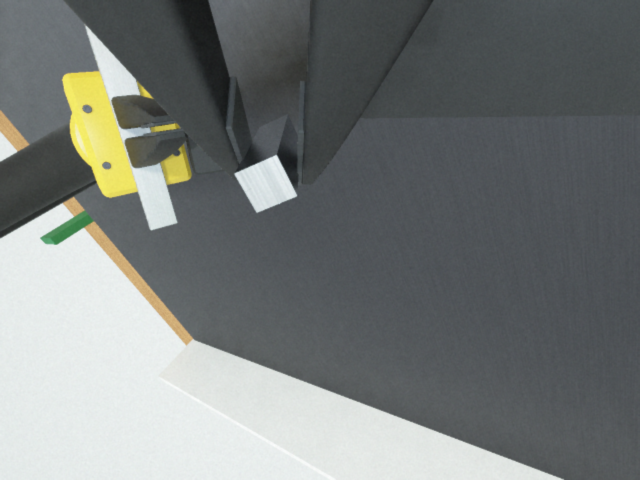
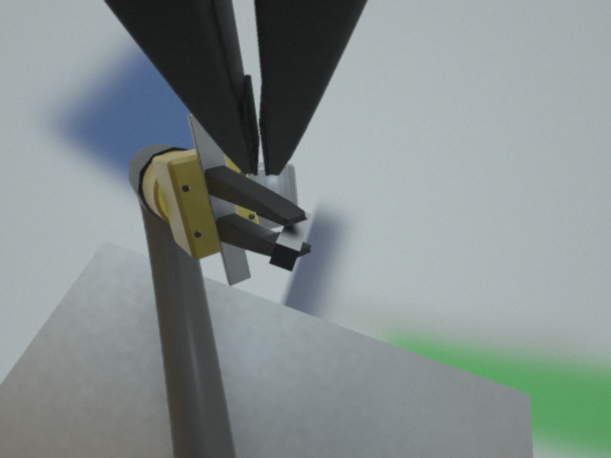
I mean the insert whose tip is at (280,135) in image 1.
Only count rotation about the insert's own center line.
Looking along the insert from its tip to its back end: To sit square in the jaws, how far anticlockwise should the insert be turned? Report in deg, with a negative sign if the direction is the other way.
+26.9
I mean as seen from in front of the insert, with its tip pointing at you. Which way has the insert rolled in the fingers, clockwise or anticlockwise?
clockwise
